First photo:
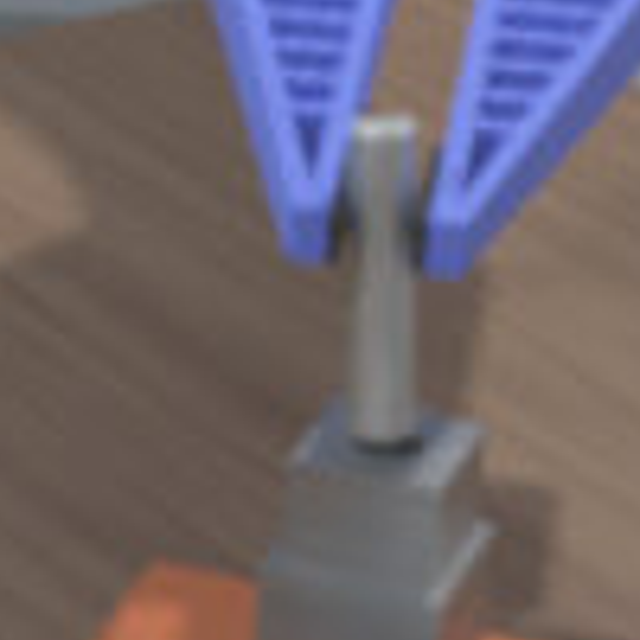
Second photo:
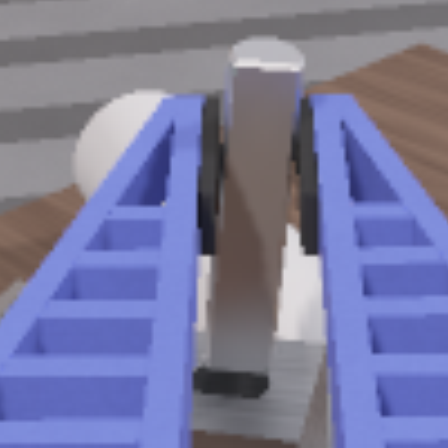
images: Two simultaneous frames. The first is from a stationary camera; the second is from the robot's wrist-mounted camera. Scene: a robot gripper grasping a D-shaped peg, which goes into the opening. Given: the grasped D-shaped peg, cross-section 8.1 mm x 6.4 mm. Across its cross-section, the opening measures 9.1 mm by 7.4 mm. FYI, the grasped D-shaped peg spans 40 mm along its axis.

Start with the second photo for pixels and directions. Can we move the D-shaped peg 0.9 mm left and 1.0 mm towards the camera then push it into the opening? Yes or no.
No. Swing the D-shaped peg's top 5.3 degrees left and 6.1 degrees away from the camera, pivoting on its bottom. Turn it 11.4 degrees clockwise, as seen from its top. Then make that move, and slide it straight in.
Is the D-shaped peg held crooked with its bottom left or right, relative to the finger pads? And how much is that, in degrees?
5.4 degrees left
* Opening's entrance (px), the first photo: (388, 441)
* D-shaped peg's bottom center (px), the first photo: (381, 430)
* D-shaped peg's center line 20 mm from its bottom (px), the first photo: (382, 278)
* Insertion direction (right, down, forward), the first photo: [0.02, 0.87, 0.50]
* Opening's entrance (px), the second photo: (229, 381)
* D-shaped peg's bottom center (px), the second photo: (237, 361)
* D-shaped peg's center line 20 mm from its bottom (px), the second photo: (251, 213)
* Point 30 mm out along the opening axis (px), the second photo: (225, 140)
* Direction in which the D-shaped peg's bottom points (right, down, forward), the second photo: [-0.07, 0.92, 0.38]
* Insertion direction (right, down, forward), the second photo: [0.02, 0.96, 0.28]
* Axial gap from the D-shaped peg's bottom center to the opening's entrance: 1.9 mm
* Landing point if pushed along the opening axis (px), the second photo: (238, 376)
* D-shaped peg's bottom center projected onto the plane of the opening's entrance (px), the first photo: (380, 444)
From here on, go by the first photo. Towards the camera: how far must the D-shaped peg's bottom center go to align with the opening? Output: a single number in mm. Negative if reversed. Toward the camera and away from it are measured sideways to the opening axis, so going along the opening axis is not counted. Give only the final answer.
-1.0
